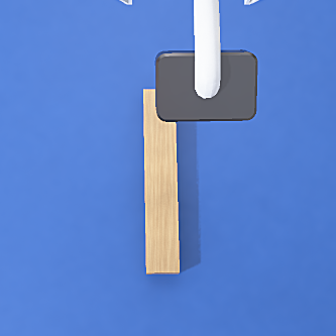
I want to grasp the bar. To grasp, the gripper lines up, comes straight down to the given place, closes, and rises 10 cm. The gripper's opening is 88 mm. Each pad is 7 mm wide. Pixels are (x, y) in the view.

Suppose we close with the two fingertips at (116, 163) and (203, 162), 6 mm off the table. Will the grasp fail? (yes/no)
no
